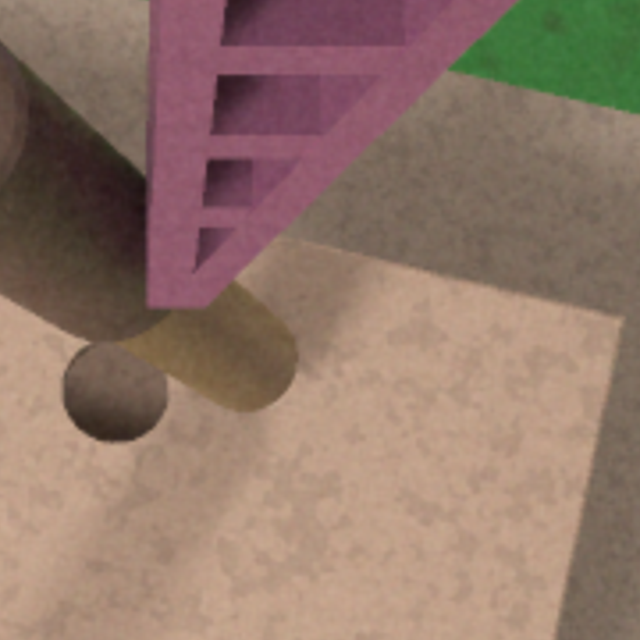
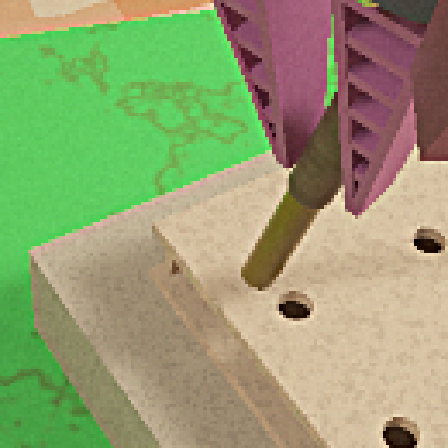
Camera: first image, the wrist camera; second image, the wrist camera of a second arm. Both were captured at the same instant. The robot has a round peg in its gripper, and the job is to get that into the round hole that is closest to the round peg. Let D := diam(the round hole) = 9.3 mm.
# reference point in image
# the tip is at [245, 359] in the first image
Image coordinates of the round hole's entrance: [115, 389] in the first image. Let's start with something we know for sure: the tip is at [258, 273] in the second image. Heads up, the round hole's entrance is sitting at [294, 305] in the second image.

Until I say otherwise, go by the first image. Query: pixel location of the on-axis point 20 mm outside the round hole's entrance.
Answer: [115, 355]
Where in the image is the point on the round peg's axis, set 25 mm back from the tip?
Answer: [172, 305]
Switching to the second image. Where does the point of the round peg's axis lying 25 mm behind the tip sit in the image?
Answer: [288, 224]
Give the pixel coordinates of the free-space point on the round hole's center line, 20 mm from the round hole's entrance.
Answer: [304, 253]
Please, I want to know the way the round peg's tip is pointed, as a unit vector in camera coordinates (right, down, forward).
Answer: [-0.18, 0.50, 0.85]
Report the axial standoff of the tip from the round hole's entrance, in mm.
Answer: 4
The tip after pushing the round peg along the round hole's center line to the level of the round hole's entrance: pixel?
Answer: [257, 285]
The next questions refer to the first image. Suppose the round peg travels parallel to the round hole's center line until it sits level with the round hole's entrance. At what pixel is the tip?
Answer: [242, 367]
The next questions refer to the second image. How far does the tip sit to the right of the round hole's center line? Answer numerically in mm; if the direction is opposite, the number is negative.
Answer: -10
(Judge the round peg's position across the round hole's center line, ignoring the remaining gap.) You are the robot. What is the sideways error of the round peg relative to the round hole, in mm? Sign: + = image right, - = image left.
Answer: -10 mm
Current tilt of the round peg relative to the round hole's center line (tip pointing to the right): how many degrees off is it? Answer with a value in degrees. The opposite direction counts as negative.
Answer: -12.2
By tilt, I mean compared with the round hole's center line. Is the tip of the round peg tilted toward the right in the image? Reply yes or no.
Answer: no
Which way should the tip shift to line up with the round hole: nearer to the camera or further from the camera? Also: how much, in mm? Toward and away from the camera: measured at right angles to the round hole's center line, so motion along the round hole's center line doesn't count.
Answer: 5 mm nearer
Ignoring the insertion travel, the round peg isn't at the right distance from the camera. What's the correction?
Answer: Bring it closer to the camera.
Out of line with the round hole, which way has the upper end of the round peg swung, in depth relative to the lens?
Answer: Toward the lens
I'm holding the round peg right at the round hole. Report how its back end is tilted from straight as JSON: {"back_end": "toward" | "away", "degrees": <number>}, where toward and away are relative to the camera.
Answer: {"back_end": "toward", "degrees": 9.9}
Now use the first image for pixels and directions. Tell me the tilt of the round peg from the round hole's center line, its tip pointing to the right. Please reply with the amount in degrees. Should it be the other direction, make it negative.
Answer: 15.6
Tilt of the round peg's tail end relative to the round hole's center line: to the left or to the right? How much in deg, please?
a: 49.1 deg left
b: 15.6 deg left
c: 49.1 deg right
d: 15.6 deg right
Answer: b
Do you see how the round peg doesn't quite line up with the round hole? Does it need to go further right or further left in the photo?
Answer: It needs to go further left.
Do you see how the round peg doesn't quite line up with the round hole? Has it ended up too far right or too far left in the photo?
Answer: It's ended up too far right.
